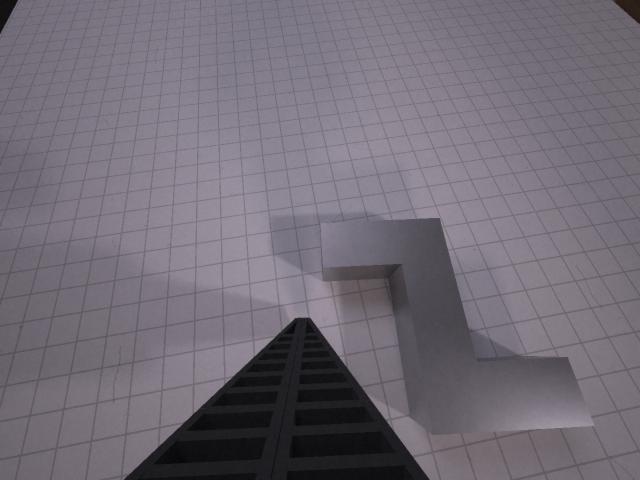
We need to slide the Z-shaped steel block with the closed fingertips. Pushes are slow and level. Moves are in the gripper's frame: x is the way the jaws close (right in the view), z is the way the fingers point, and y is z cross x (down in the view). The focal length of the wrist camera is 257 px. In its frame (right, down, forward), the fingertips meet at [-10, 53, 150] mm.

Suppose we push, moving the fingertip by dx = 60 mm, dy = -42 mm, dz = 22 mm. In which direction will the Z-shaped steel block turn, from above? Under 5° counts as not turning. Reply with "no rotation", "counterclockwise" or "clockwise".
clockwise

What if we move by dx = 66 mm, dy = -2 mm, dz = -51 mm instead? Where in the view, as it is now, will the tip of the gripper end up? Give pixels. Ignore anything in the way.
[465, 373]

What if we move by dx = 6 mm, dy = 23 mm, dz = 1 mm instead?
[314, 365]

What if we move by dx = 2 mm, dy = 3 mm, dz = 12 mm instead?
[307, 326]

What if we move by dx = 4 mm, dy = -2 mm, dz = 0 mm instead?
[309, 326]
